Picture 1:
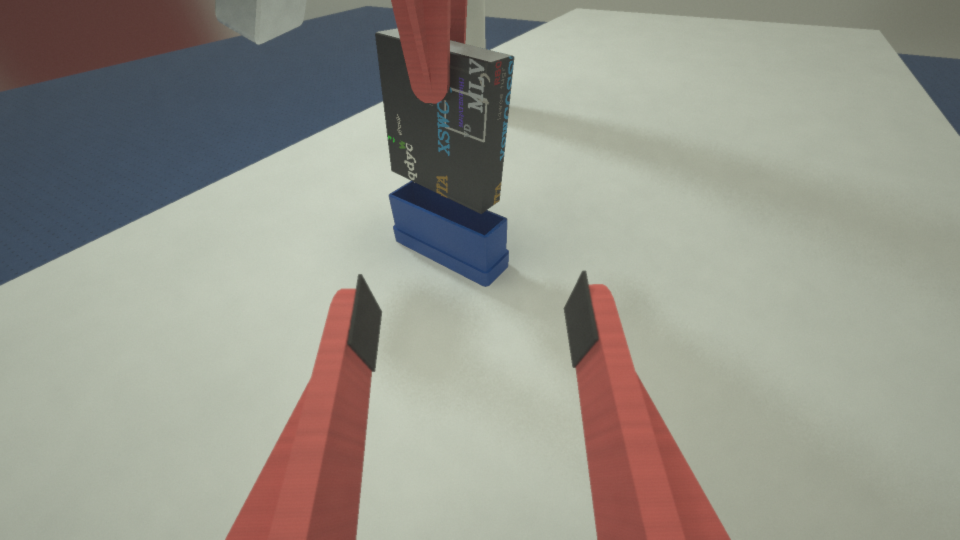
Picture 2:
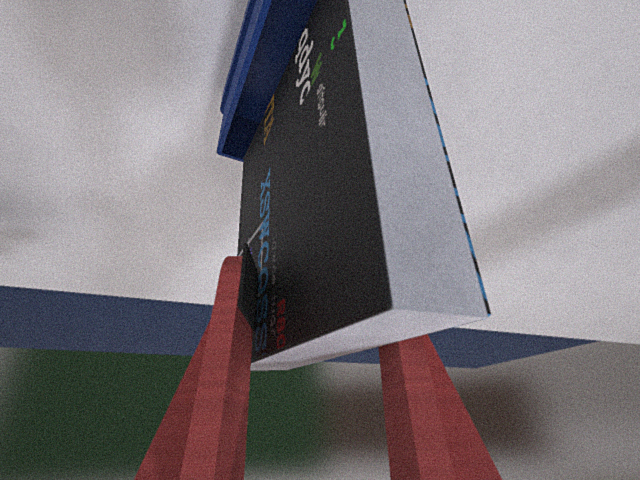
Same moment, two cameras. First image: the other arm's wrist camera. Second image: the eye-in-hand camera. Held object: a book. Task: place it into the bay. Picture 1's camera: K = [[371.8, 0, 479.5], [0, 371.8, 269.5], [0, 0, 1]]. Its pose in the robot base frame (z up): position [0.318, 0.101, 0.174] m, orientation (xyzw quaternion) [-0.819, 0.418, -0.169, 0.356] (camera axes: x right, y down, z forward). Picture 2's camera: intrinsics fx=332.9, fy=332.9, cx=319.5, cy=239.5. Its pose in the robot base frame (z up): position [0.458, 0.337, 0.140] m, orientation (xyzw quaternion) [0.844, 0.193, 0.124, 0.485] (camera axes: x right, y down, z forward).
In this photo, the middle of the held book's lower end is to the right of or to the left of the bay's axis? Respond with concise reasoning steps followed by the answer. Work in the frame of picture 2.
Leading end at (304, 95), bay at (275, 88)
Gap along the axis ≈ 8.9 mm
Pushed straight in, it lands at (304, 79)
Its miss has a component of 29.3 px right
Scale that way ≈ 2.63 px/mm
Offset = 29.3 / 2.63 = 11.1 mm
=> Right
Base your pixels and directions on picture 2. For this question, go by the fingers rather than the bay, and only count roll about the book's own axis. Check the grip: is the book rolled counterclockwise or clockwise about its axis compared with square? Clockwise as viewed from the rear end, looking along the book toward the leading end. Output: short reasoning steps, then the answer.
Across its leading end, its midline runs from (279, 85) to (328, 104)
Square in the fingers, that would run from (277, 95) to (331, 94)
So it's rolled about 27° clockwise
=> Clockwise
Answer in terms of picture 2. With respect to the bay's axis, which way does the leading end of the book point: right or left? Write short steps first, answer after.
Leading end at (304, 95)
50 mm back along its center line: (309, 213)
If it were straight, that would be at (304, 207)
The difference has a component of 5.6 px right
At about 3.39 px/mm, that's 5.6 / 3.39 = 1.7 mm
Its rear end leans asin(1.7 / 50) = 2° that way, so its leading end points left
=> Left
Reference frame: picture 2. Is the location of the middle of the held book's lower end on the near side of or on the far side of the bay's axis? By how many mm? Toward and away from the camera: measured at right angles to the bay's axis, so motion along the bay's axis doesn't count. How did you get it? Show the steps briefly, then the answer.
Picture 2: leading end at (304, 95), bay at (275, 88)
Picture 1: leading end at (443, 186), bay at (445, 205)
Let g be the gap along the axis, d the offset away from picture 2's camera, and s the offset to the right in picture 2
s ≈ 11.1 mm
In picture 2 it looks 0.8 mm out along the axis: 0.59 g + 0.81 d - 0.05 s = 0.8
In picture 1 it looks 14.1 mm out along the axis: 0.83 g - 0.22 d + 0.51 s = 14.1
Solving: g = 8.9 mm, d = -4.8 mm
=> Near side, 4.8 mm
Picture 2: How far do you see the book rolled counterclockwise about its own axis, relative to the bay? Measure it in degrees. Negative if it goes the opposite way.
-1
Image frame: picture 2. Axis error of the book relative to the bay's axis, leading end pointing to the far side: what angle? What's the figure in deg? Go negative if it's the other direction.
-4
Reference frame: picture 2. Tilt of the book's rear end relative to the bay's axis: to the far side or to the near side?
Far side
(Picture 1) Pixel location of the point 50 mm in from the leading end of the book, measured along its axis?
(442, 116)
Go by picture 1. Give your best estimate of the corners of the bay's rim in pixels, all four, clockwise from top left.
(391, 194), (412, 181), (504, 218), (484, 235)
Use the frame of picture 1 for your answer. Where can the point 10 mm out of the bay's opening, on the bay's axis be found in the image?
(443, 193)
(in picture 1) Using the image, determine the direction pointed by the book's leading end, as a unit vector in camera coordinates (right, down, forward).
[-0.05, 0.73, 0.68]
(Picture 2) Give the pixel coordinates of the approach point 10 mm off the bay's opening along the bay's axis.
(273, 105)
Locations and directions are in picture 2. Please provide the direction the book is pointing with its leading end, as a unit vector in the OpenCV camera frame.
[-0.05, -0.90, 0.44]
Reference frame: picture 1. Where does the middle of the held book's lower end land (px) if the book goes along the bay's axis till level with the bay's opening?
(444, 196)
